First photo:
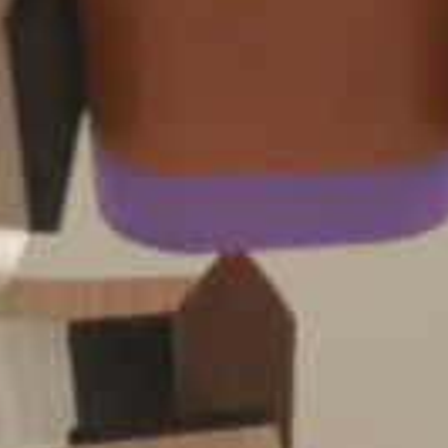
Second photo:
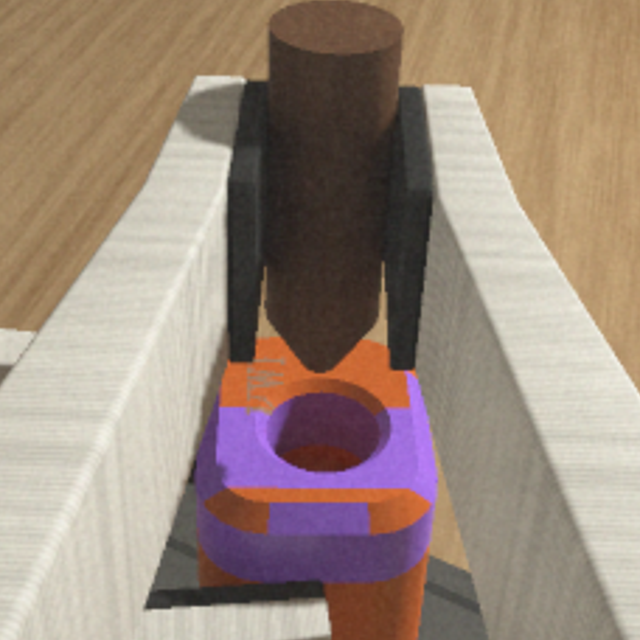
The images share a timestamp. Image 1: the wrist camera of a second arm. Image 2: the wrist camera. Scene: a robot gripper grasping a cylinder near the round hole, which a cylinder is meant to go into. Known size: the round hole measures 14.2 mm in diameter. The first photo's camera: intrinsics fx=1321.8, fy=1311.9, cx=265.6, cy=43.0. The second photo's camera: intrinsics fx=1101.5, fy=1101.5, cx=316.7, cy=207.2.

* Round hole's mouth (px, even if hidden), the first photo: (255, 164)
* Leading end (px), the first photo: (234, 263)
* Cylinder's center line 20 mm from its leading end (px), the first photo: (235, 400)
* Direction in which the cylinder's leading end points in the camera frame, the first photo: [0.01, -0.85, -0.53]
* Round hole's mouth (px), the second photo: (323, 423)
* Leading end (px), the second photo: (319, 361)
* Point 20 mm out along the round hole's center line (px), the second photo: (330, 293)
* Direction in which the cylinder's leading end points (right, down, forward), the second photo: [-0.04, 0.84, 0.54]
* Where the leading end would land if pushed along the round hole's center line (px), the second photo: (315, 436)
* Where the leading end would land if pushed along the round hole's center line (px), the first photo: (232, 171)
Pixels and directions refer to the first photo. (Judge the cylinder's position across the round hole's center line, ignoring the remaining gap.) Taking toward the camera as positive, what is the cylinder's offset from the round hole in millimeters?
1 mm
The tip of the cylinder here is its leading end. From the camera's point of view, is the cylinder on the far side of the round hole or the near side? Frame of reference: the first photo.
The near side
